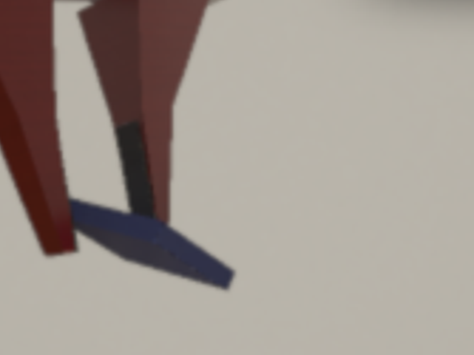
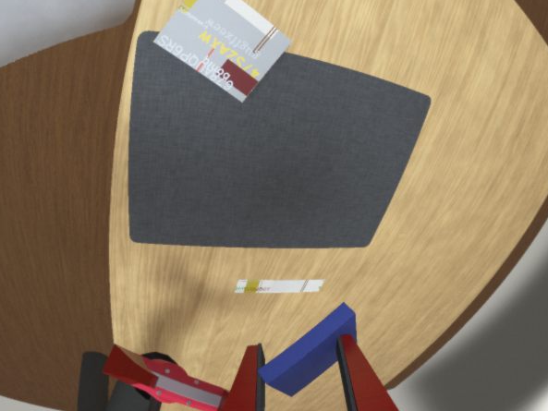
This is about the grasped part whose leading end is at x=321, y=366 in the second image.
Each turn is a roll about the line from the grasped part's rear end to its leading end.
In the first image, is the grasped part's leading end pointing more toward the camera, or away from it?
Toward
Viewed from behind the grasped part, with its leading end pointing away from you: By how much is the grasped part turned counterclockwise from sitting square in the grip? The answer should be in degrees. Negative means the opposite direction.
32
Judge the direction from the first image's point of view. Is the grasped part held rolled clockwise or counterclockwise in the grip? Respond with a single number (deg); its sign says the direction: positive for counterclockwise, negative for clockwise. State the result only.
-32
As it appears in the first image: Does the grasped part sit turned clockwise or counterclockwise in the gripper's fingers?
Clockwise
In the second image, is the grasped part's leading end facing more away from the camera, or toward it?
Away
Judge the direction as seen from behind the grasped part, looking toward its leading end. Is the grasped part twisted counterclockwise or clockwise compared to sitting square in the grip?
Counterclockwise
